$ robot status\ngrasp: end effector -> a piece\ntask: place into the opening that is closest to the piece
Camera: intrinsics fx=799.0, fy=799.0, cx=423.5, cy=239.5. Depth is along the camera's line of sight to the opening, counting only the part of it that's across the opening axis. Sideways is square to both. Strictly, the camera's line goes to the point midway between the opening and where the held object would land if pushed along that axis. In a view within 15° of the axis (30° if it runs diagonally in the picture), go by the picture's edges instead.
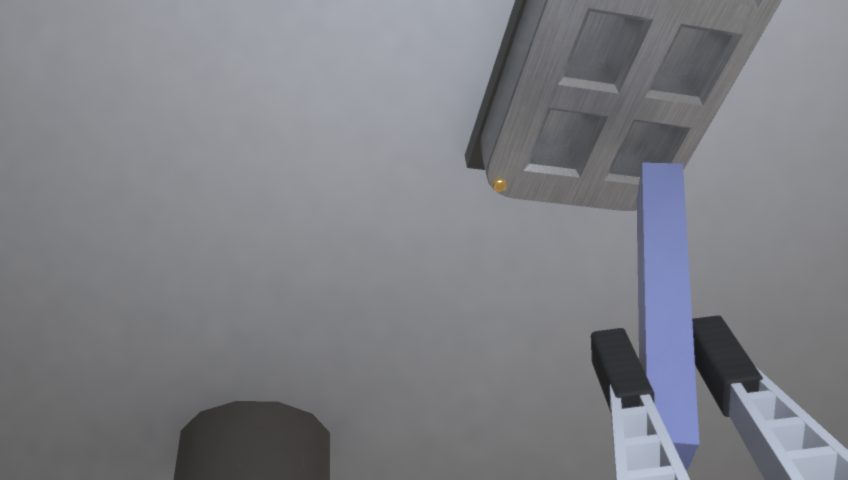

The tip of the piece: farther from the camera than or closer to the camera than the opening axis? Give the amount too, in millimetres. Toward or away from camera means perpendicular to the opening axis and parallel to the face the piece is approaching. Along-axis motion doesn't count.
5.7 mm closer
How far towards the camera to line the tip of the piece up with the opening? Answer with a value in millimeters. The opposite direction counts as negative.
-5.7
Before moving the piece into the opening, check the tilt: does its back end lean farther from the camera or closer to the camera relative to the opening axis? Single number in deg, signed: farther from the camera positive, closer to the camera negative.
3
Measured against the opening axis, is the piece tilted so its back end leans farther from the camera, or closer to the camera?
Farther
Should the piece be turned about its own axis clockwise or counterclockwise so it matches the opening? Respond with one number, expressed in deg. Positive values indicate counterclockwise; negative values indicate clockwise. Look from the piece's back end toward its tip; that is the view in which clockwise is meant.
-19
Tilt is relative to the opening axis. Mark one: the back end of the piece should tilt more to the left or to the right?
right
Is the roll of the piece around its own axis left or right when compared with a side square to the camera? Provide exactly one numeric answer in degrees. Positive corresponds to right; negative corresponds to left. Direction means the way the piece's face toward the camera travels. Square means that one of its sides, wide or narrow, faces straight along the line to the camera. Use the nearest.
8
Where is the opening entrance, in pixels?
[646, 154]
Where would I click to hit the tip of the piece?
[659, 181]
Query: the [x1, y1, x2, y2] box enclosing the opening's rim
[610, 124, 683, 182]
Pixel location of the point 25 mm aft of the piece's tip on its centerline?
[661, 255]
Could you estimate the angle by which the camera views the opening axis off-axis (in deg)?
44
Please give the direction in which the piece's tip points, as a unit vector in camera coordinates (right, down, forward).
[0.14, -0.81, 0.56]
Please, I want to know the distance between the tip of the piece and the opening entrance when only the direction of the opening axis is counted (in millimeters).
17.8
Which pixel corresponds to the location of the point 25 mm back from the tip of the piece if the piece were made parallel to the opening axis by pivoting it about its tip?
[687, 245]
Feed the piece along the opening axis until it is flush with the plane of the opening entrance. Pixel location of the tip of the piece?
[641, 141]
